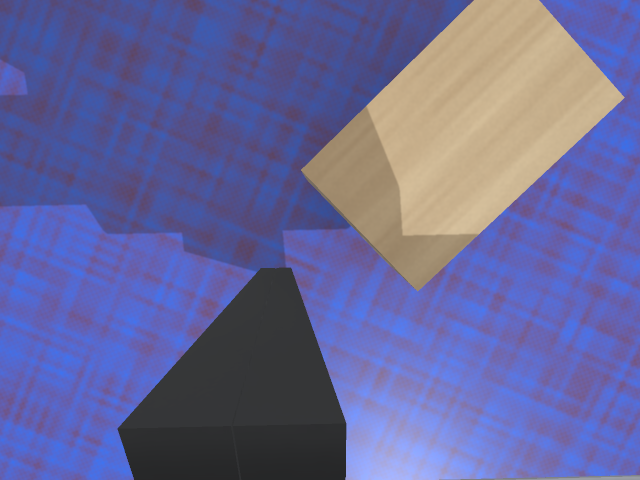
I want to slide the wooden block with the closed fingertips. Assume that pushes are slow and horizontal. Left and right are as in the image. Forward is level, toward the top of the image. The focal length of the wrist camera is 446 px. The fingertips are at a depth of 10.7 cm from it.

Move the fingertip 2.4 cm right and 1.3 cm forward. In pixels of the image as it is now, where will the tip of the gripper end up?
[379, 237]

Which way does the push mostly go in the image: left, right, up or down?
right

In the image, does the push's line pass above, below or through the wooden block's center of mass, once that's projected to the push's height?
Below it

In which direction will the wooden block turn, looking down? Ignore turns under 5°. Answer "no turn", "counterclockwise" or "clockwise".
counterclockwise
